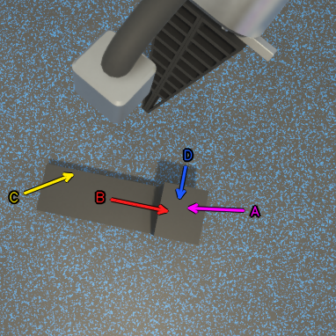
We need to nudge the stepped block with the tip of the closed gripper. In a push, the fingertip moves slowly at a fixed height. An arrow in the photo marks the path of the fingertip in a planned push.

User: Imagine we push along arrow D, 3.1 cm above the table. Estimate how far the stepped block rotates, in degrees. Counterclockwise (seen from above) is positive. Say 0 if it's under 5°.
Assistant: -8

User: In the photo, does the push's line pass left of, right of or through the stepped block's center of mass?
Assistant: Right of it

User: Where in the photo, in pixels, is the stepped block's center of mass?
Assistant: [140, 207]

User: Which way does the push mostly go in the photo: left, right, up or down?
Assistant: down

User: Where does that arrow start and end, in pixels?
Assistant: From [185, 166] to [179, 197]
